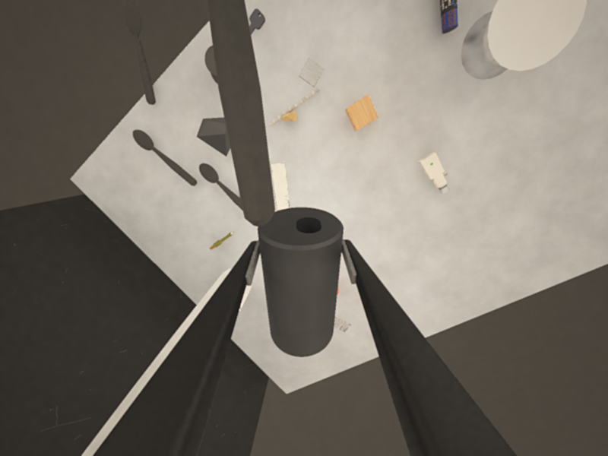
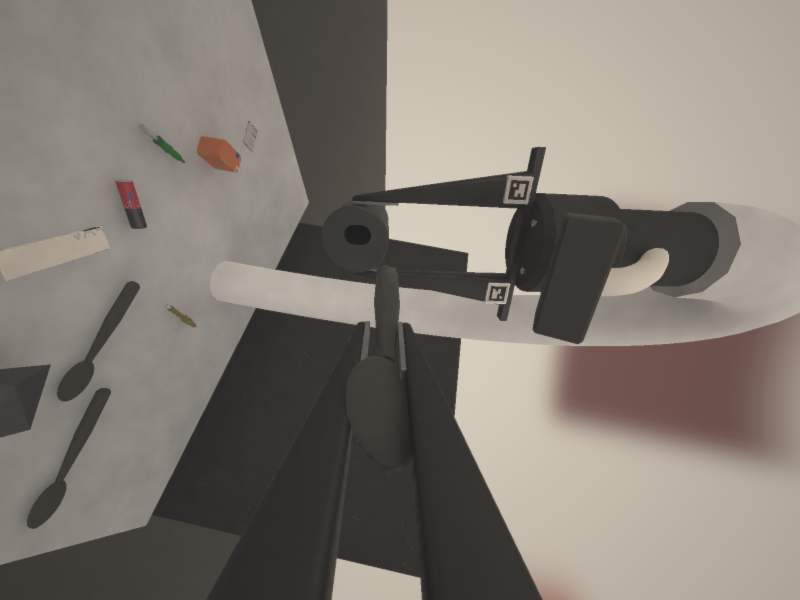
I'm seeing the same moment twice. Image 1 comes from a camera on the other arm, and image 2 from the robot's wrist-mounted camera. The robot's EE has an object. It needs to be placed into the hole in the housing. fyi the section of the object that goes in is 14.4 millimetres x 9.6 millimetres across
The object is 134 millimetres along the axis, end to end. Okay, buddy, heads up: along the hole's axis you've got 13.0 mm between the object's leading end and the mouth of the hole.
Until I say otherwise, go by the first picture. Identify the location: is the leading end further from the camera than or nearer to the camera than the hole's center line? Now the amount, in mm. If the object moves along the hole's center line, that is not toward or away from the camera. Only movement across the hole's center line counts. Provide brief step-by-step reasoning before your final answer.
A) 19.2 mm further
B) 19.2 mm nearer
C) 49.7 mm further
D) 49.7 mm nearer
The first picture: leading end at [261, 221], hole at [308, 224]
The second picture: leading end at [387, 271], hole at [357, 235]
Let g be the gap along the axis, d the offset away from the first picture's camera, and s the offset to the right in the first picture
s ≈ -22.0 mm
In the first picture it looks 1.2 mm out along the axis: 0.88 g + 0.47 d + 0.05 s = 1.2
In the second picture it looks 27.5 mm across the axis (right is positive): -0.87 d - 0.49 s = 27.5
Solving: g = 12.9 mm, d = -19.2 mm
So: B

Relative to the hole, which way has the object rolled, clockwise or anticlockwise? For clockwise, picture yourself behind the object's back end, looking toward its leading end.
Clockwise

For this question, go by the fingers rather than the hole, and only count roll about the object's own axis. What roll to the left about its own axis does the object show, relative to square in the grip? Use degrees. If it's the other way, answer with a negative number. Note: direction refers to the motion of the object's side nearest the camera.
30

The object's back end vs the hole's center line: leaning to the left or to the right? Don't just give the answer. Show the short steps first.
Leading end at [261, 221]
50 mm back along its center line: [238, 76]
If it were straight, that would be at [245, 76]
The difference has a component of 6.8 px to the left
At about 3.32 px/mm, that's 6.8 / 3.32 = 2.0 mm
Its back end leans asin(2.0 / 50) = 2° that way, so its leading end points to the right
So: Left
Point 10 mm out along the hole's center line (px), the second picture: [356, 238]
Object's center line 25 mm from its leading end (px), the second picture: [387, 286]
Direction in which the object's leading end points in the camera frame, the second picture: [-0.04, -0.45, 0.89]
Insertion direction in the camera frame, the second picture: [-0.04, -0.41, 0.91]
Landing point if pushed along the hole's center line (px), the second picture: [387, 265]
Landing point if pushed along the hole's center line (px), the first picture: [264, 247]

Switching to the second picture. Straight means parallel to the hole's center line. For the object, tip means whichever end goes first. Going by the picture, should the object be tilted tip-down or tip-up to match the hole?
tip-down
